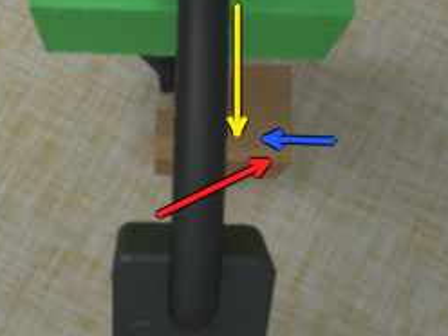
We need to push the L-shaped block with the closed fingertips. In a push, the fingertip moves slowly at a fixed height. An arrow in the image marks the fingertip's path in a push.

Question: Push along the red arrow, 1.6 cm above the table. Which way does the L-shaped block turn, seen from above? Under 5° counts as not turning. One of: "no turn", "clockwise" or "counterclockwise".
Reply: counterclockwise
